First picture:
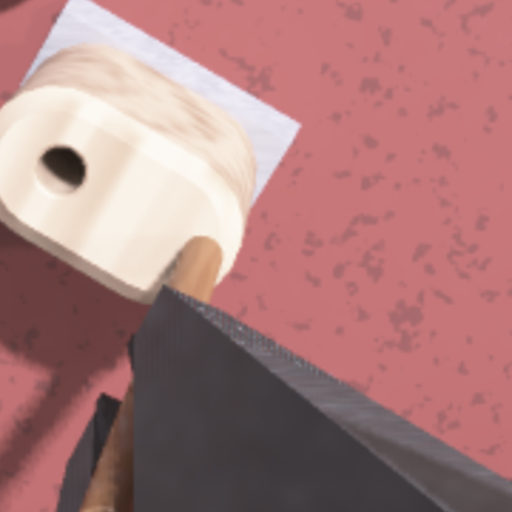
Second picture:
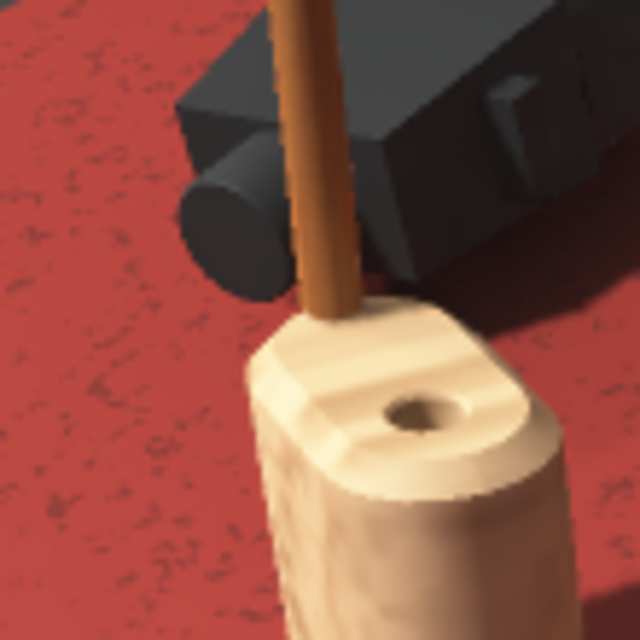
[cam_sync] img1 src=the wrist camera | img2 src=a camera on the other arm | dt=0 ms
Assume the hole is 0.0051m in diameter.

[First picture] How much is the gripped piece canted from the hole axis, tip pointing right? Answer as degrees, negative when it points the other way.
1.2

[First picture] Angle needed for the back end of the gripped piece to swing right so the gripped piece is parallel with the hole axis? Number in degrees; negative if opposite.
1.2

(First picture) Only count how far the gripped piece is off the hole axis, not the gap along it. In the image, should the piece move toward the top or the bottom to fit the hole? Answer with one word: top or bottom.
top

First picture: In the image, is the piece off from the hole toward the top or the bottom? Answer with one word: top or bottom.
bottom

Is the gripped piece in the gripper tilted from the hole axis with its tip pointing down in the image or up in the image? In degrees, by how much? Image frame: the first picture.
2.0° up

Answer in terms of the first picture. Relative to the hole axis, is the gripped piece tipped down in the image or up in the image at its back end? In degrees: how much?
2.0° down

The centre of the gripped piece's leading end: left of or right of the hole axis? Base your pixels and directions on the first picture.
Right

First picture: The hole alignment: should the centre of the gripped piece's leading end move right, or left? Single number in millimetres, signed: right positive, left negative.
-14.5
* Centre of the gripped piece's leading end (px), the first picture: [202, 255]
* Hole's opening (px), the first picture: [60, 171]
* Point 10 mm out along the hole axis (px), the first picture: [45, 193]
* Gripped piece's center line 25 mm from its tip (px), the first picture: [174, 334]
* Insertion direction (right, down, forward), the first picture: [0.18, -0.30, 0.94]
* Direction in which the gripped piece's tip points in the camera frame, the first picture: [0.20, -0.33, 0.92]
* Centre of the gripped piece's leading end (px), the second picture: [333, 308]
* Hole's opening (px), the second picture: [426, 410]
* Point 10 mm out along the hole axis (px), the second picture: [408, 271]
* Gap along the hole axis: 0.2 mm
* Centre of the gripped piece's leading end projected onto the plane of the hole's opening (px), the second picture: [333, 311]
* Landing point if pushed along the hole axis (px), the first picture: [202, 254]

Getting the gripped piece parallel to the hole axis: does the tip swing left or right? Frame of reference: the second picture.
Right

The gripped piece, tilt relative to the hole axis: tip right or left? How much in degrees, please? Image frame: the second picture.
2.3° left
